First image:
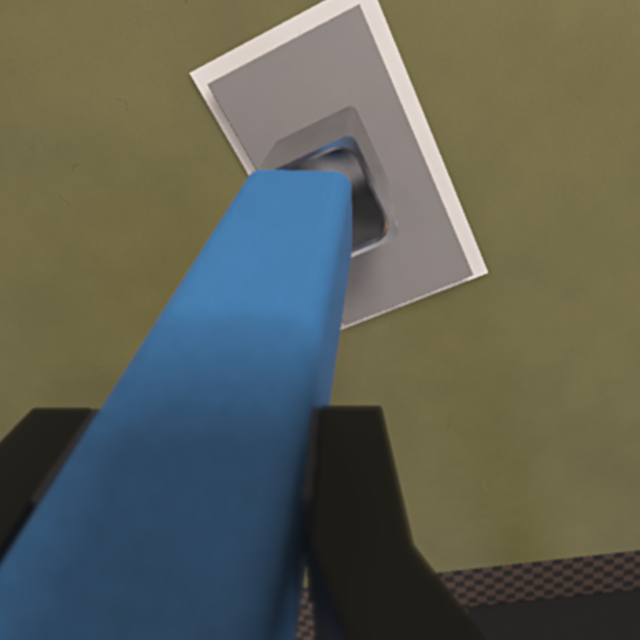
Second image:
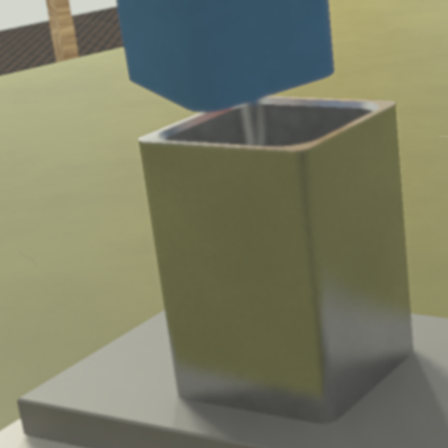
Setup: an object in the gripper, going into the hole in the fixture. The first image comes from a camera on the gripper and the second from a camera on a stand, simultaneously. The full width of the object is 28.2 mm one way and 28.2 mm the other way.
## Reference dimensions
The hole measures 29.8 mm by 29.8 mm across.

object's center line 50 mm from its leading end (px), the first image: (255, 347)
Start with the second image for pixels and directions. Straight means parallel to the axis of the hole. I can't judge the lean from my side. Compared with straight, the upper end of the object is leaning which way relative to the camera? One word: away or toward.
toward
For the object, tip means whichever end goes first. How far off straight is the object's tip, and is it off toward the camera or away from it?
8°, away from the camera
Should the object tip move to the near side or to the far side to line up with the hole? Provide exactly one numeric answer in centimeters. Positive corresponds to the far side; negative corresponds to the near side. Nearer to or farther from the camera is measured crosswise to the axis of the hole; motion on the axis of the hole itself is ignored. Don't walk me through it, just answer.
0.2
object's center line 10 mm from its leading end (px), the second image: (223, 16)
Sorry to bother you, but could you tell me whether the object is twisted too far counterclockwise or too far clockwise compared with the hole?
Clockwise
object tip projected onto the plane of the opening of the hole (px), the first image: (304, 206)
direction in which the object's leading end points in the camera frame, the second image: [0.07, 0.86, 0.50]
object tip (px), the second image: (230, 74)
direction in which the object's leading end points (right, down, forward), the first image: [0.08, -0.52, 0.85]
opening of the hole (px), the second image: (269, 120)
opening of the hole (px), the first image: (324, 210)
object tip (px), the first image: (300, 218)
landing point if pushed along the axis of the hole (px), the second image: (237, 126)
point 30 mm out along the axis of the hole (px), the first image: (316, 256)
